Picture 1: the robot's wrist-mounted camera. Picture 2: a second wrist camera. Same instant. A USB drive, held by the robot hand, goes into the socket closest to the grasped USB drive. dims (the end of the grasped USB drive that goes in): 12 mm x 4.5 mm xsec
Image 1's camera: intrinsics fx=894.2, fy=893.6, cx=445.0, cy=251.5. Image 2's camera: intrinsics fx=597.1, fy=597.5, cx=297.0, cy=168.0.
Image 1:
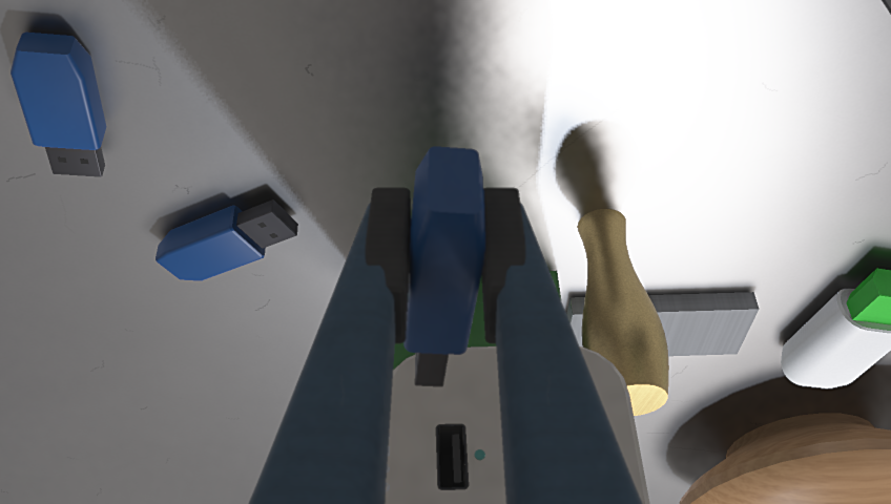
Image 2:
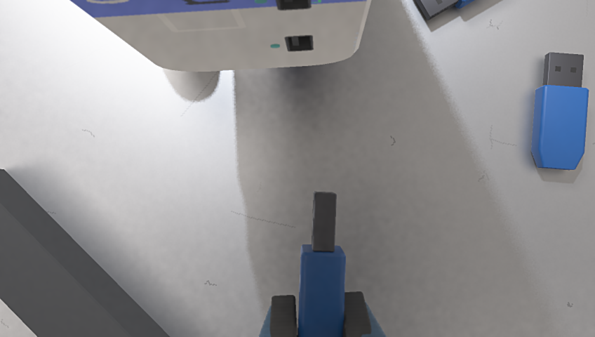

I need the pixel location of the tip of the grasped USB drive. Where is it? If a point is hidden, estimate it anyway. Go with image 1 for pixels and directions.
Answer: (429, 354)
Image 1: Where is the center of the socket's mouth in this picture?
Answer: (451, 456)
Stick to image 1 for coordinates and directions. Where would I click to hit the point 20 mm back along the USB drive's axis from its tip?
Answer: (440, 278)
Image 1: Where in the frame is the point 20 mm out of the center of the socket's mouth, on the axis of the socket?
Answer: (452, 403)
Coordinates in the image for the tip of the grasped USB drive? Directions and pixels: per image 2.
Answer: (324, 192)
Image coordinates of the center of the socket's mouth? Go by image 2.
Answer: (299, 43)
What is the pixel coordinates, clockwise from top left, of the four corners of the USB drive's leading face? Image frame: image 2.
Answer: (313, 191), (333, 192), (336, 193), (314, 192)
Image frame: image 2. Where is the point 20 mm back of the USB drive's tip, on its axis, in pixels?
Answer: (320, 286)
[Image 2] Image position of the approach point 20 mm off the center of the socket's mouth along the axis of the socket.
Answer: (304, 138)
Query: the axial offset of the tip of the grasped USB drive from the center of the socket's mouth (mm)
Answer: 32
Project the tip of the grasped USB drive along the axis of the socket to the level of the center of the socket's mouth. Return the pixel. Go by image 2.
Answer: (317, 45)
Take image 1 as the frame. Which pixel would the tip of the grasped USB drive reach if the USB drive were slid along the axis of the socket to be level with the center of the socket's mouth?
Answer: (431, 443)
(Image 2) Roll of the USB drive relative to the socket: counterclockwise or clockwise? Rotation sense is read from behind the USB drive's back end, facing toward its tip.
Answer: clockwise
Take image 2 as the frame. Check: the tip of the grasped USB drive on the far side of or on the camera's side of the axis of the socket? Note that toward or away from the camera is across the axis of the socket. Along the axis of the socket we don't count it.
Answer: far side
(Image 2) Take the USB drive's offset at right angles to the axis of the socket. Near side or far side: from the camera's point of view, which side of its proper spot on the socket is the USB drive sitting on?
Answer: Far side
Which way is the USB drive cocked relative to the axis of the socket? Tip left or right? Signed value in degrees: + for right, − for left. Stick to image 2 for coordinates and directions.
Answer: 5.2
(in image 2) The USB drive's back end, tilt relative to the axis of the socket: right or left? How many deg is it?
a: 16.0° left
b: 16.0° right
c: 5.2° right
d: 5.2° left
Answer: d
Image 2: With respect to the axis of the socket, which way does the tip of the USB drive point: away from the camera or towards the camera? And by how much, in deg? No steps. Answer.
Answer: 1.0° towards
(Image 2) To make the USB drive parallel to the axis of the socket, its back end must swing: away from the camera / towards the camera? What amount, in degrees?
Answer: 1.0° towards
